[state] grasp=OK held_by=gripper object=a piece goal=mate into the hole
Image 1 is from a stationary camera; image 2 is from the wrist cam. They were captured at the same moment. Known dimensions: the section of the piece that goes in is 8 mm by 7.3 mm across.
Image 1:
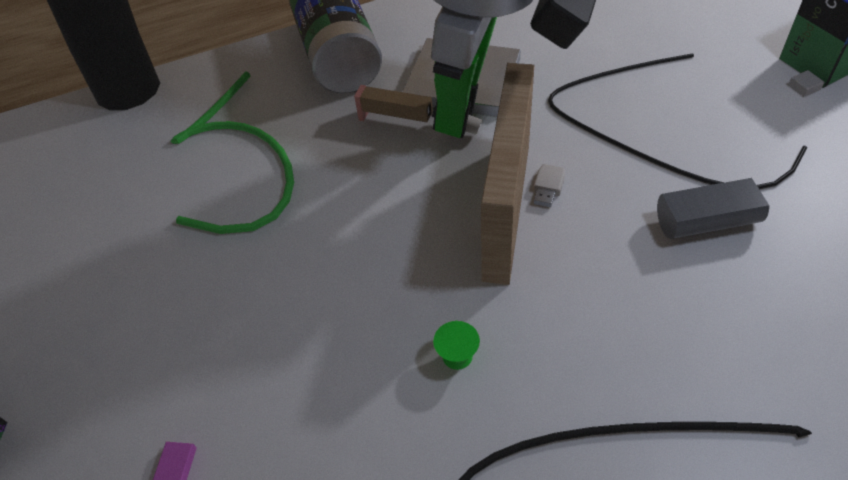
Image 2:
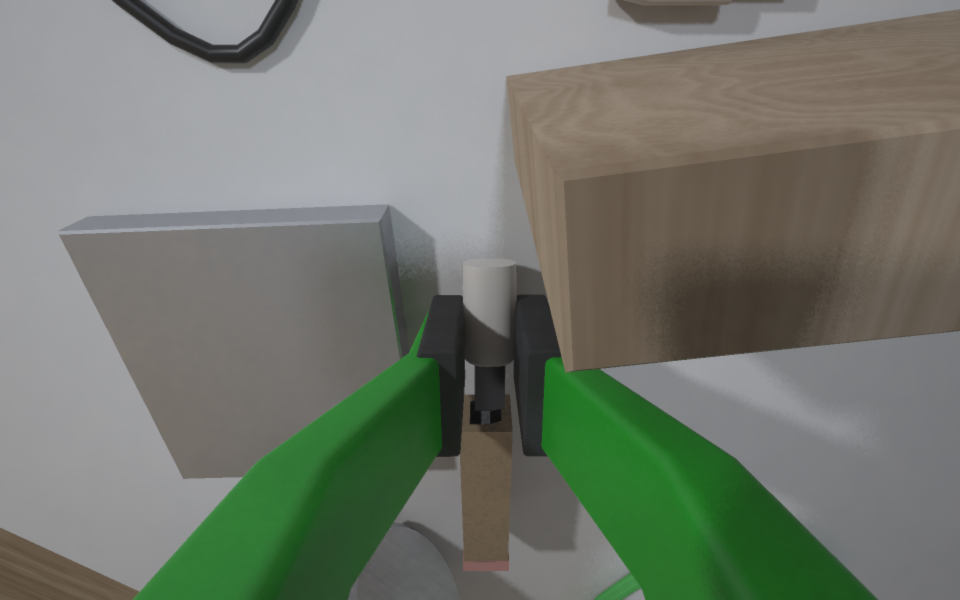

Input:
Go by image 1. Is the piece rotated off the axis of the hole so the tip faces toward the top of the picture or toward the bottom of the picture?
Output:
up
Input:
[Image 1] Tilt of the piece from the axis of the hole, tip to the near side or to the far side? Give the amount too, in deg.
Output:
near side, 10°
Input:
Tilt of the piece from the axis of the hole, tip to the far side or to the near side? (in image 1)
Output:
near side
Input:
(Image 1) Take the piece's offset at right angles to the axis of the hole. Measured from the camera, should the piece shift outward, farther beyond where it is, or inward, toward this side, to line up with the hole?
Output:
Outward
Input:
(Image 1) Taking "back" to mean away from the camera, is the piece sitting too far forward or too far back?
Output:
too far forward
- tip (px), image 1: (433, 110)
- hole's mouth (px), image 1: (429, 109)
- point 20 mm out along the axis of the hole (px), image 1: (455, 114)
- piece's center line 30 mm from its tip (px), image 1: (472, 124)
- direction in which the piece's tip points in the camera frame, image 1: [-0.94, -0.35, 0.04]
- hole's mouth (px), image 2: (485, 412)
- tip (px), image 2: (489, 403)
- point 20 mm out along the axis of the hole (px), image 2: (485, 347)
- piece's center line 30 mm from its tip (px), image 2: (489, 285)
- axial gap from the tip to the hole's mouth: 3.6 mm
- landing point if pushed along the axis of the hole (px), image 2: (489, 414)
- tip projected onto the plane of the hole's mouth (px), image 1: (429, 110)
